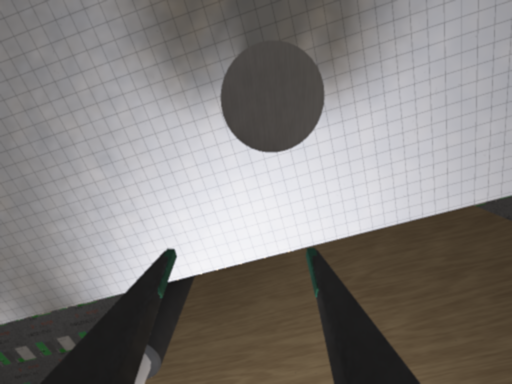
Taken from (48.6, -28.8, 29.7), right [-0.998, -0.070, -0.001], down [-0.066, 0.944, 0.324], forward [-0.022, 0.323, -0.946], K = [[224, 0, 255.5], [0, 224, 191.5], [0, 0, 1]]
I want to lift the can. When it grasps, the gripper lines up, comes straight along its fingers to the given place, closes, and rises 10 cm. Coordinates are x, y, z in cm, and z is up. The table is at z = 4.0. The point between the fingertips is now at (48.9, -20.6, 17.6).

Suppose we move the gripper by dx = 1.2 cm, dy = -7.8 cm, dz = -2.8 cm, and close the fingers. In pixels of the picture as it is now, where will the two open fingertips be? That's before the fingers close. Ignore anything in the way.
(166, 120) and (294, 119)

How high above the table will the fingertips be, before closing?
10.7 cm

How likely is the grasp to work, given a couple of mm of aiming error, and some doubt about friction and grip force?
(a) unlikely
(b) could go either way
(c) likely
a

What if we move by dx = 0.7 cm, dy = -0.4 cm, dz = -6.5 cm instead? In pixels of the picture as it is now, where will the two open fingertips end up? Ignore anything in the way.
(192, 205) and (283, 205)

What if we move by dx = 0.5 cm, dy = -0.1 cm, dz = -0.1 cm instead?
(169, 249) and (298, 248)

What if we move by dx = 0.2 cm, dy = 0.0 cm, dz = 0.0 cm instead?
(173, 252) and (303, 251)

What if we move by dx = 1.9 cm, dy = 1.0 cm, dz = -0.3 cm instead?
(150, 260) and (274, 260)
